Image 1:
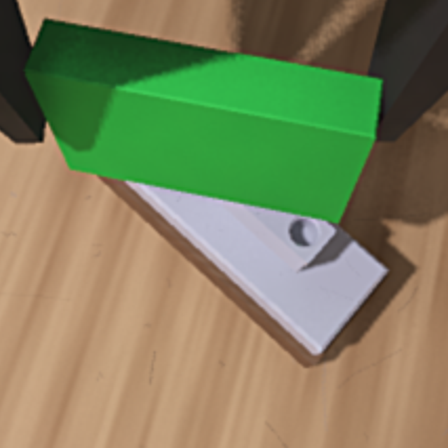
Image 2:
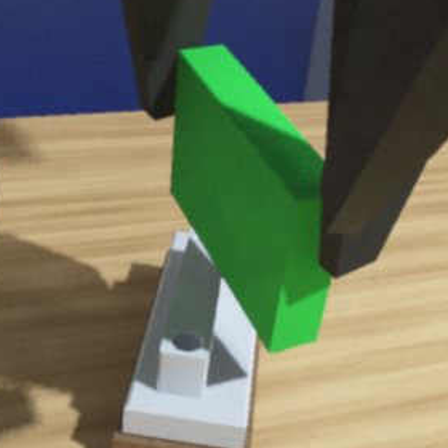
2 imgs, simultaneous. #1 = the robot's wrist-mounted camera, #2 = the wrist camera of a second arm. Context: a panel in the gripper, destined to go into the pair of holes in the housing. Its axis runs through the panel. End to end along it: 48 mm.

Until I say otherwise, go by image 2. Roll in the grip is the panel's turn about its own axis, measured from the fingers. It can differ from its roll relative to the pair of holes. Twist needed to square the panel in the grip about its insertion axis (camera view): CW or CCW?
CCW

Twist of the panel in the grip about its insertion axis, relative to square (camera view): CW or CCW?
CW

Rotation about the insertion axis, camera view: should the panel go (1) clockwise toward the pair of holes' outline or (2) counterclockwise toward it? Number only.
1

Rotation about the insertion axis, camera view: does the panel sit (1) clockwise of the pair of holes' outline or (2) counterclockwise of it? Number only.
2

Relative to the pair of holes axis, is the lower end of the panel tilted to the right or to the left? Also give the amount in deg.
0°

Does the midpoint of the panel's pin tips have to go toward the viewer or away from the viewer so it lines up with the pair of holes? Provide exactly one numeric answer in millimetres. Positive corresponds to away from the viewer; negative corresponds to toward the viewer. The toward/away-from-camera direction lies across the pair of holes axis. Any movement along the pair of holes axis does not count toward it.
1.0

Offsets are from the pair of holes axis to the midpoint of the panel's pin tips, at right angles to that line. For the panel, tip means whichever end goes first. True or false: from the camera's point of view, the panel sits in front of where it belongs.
True

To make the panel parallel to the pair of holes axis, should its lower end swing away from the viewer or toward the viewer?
toward

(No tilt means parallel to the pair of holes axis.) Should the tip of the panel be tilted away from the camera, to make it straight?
No

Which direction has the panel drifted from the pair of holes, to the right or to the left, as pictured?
It has drifted to the right.

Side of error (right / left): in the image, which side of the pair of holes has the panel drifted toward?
Right
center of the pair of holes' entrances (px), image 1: (232,167)
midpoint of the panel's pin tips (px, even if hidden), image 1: (208,184)
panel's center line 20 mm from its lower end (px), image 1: (206,146)
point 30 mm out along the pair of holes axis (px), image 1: (250,118)
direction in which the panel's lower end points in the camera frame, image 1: [0.00, 0.41, 0.91]
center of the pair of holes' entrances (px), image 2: (198,284)
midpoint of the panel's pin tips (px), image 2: (233,279)
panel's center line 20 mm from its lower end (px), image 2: (242,216)
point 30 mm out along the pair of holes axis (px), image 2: (210,178)
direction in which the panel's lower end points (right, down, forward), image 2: [-0.06, 0.74, 0.67]
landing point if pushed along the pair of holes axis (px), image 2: (231,290)
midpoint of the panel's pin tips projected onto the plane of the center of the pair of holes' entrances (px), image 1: (206,189)
